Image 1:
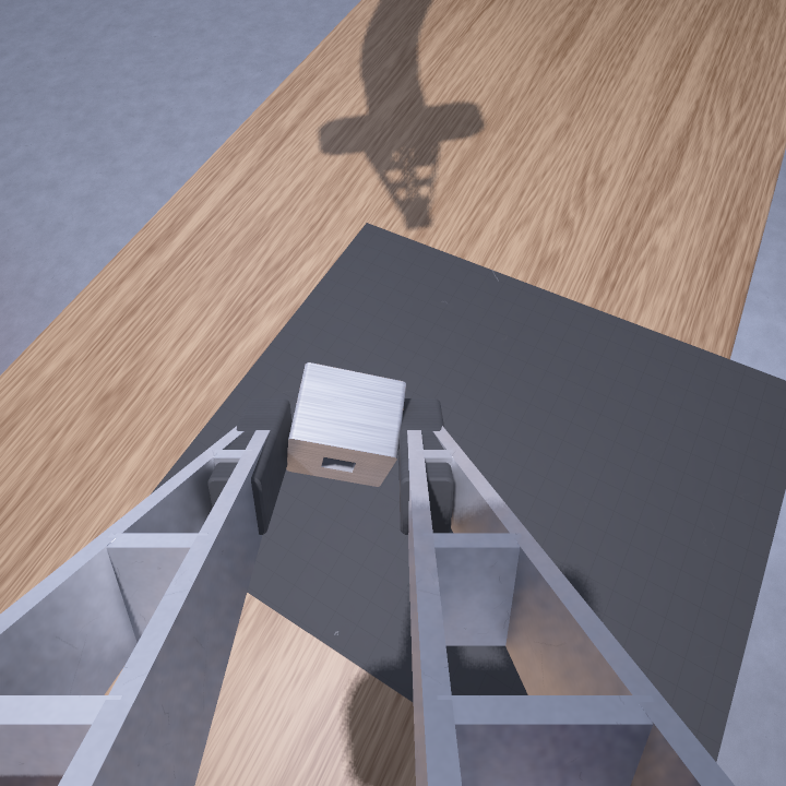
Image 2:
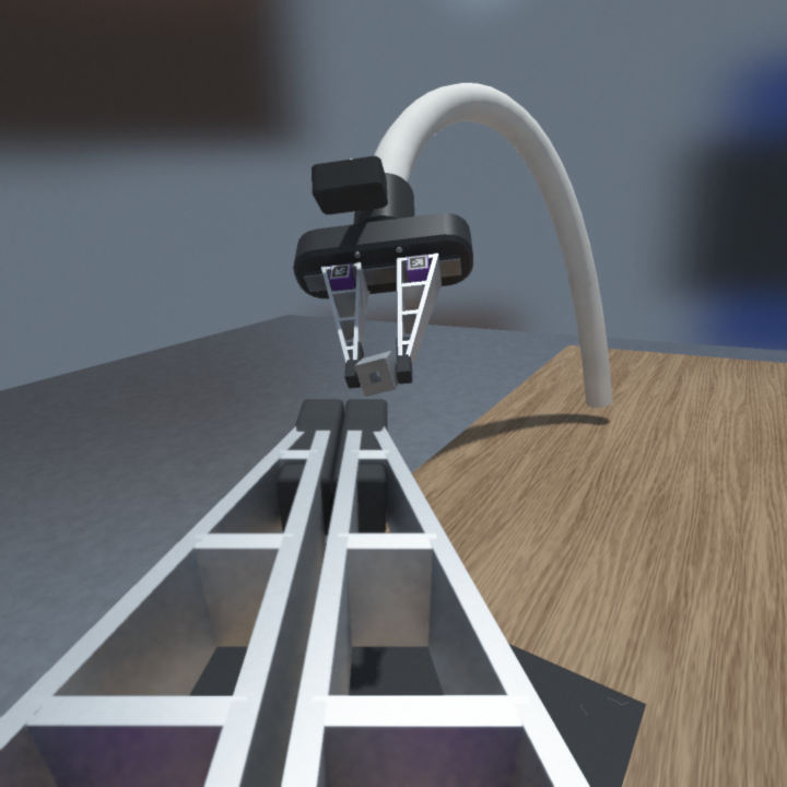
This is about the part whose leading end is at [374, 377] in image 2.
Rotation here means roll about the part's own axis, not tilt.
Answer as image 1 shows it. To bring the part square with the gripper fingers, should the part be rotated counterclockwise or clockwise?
Counterclockwise
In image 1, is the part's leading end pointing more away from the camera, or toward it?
Away
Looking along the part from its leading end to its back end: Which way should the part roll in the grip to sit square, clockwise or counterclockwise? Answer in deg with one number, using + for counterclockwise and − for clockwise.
-11
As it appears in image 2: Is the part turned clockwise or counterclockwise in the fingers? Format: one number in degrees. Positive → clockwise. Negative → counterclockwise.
-11
